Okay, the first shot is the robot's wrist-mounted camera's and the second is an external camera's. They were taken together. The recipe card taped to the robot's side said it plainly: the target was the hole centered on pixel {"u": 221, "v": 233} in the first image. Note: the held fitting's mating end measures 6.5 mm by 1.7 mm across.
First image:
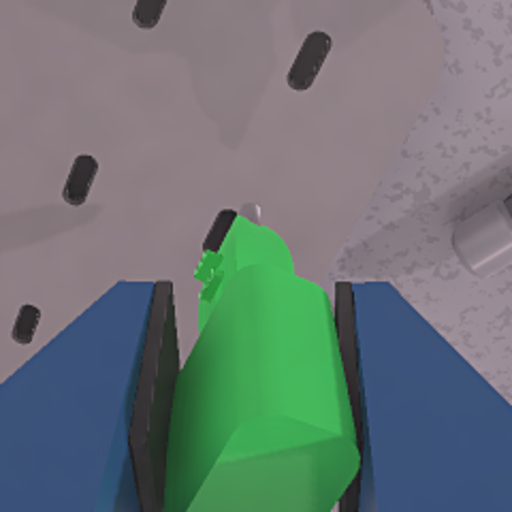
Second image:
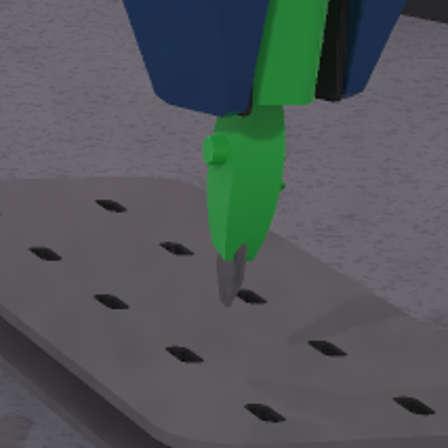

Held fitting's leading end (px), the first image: (241, 213)
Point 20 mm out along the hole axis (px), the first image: (210, 340)
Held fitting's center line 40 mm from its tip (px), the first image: (252, 436)
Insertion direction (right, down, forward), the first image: [0.00, -0.52, 0.86]
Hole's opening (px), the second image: (184, 354)
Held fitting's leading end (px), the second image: (225, 302)
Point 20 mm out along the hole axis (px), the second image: (194, 193)
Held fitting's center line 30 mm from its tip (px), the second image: (260, 65)
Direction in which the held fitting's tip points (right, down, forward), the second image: [-0.08, 0.88, 0.47]
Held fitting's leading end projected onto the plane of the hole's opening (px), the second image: (220, 375)
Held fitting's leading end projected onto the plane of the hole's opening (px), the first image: (244, 170)
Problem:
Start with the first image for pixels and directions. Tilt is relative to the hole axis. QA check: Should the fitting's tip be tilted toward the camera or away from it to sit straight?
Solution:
The tip should be tilted 10° toward the camera.
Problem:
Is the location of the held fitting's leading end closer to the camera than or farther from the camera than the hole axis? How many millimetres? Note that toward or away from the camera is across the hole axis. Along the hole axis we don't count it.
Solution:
Closer, 9.5 mm
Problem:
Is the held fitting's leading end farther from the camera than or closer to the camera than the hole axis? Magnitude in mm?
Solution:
Closer, 9.5 mm
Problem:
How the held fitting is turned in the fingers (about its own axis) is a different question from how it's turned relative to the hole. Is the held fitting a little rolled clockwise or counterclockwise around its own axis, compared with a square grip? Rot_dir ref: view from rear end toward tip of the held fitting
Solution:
Clockwise
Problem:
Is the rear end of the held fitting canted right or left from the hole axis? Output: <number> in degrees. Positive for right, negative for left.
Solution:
3
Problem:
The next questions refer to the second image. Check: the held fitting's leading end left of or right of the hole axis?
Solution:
Right
